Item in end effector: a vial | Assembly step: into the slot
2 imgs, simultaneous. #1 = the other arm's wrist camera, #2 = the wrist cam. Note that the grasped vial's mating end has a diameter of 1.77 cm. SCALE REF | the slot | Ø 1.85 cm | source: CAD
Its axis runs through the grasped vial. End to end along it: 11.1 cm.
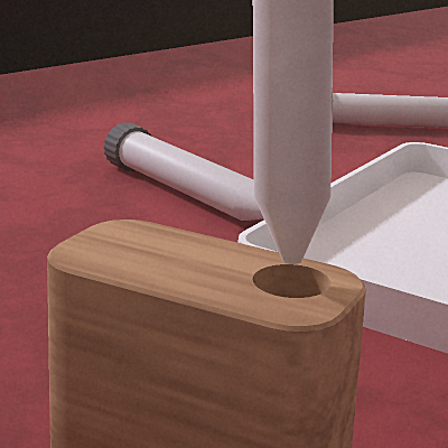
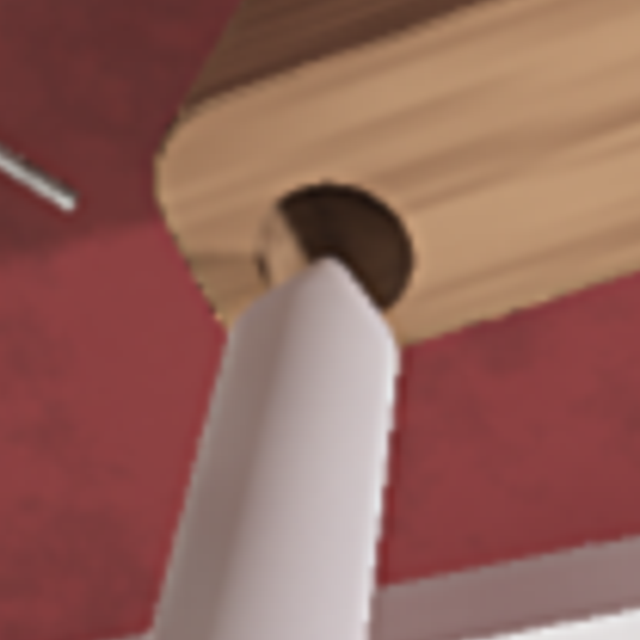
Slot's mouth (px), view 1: [291, 280]
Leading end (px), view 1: [292, 261]
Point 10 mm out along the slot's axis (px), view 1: [294, 241]
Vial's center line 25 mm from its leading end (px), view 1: [292, 157]
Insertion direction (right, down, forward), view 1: [-0.06, 0.96, 0.29]
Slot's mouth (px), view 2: [334, 254]
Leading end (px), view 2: [326, 276]
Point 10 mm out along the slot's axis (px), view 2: [317, 301]
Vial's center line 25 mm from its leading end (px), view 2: [301, 410]
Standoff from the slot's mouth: 5.0 mm
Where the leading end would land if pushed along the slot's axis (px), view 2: [334, 253]
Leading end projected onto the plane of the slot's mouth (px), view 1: [291, 280]
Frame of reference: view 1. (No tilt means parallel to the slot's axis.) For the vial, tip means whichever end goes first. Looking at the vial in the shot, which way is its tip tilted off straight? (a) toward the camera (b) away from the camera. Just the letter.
a
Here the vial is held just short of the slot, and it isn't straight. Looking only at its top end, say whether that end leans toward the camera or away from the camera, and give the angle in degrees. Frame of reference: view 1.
Away from the camera, 4°
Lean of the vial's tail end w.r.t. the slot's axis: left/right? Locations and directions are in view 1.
Left
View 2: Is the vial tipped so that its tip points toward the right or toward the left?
Its tip points toward the left.
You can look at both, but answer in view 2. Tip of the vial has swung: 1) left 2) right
1
